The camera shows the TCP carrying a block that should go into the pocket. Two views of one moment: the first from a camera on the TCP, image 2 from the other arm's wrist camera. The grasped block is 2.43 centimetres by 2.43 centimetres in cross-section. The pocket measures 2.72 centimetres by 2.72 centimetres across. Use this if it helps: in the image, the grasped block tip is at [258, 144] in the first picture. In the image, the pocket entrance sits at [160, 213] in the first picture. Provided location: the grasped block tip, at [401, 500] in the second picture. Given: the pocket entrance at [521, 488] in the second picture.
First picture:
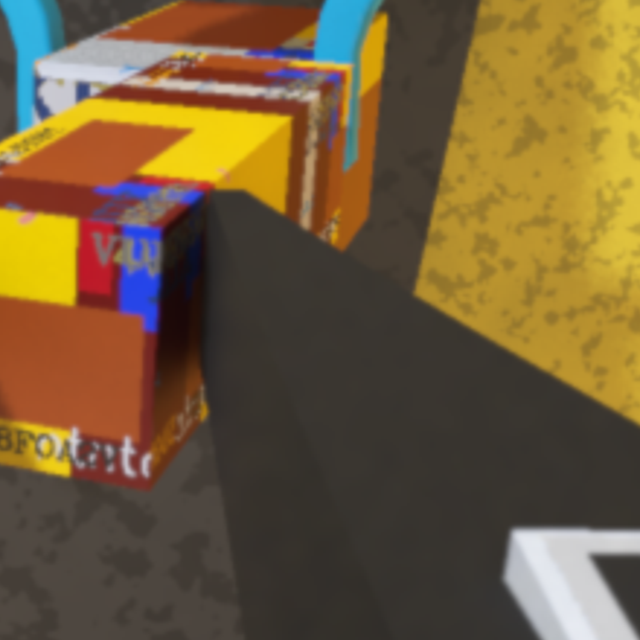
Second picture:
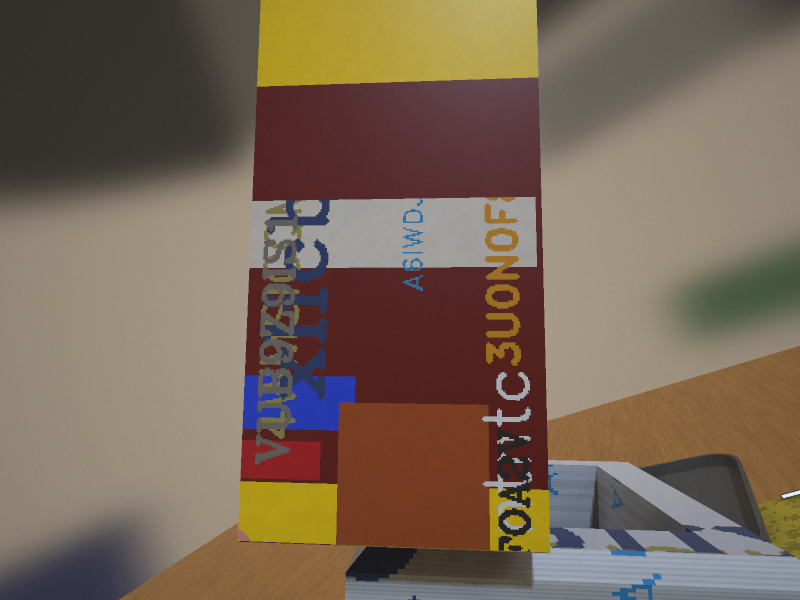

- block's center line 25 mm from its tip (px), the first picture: [211, 184]
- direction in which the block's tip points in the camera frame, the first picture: [0.38, -0.31, 0.87]
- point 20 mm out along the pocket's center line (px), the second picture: [518, 327]
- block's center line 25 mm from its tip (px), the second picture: [402, 259]
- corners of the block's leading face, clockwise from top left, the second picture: [237, 542], [314, 468], [504, 473], [550, 553]
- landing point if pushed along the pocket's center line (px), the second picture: [401, 517]
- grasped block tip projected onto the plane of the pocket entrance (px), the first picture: [260, 142]

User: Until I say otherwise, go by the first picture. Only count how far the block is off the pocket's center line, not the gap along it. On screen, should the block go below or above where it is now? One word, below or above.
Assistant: below

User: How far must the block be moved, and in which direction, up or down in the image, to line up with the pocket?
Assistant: 11.9 mm down

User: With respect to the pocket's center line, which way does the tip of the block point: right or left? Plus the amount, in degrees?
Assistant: 0°

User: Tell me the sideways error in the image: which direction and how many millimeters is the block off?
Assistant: Right, 14.4 mm

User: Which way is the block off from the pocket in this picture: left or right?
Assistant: right

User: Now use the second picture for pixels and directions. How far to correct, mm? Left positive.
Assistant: -13.4 mm

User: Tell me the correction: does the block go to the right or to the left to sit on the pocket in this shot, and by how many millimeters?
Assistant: To the right, 13.4 millimeters
